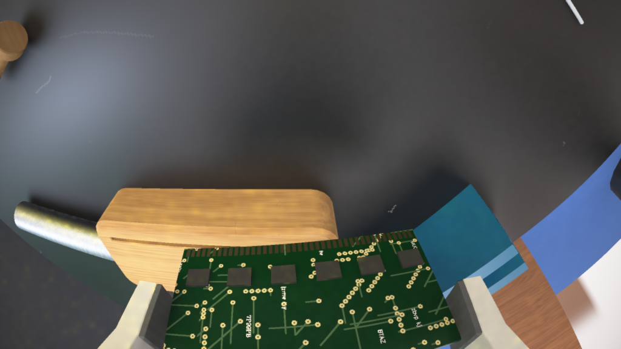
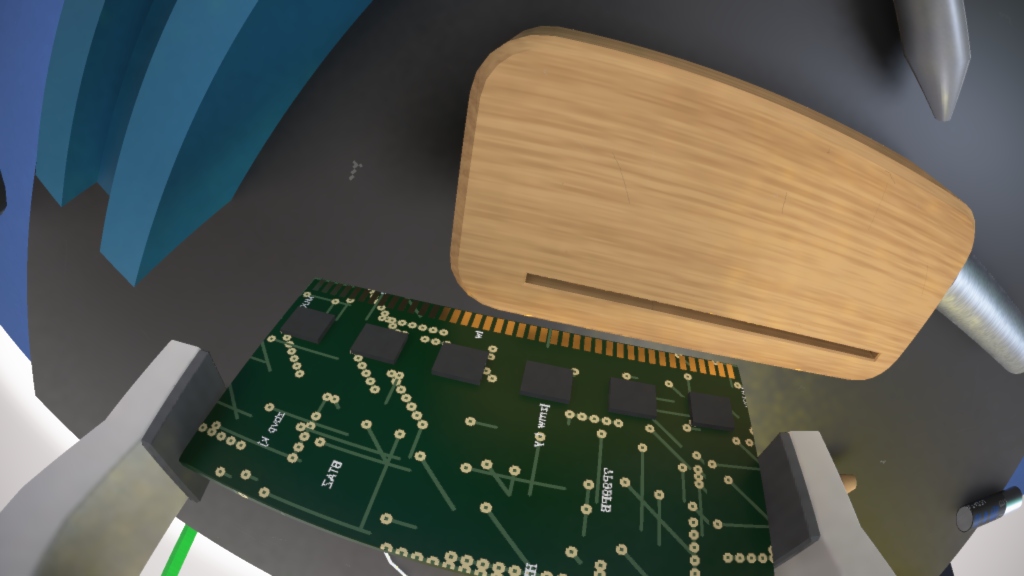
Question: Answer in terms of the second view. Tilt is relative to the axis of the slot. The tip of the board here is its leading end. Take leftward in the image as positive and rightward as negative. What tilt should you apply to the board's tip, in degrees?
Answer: 3°
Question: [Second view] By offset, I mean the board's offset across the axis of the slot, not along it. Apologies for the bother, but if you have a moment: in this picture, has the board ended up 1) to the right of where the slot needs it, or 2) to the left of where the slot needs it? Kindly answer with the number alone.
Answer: 2
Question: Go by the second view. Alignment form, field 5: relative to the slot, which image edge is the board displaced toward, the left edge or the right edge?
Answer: Left edge
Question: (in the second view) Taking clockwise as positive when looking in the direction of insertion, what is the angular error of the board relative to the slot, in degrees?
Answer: -3°
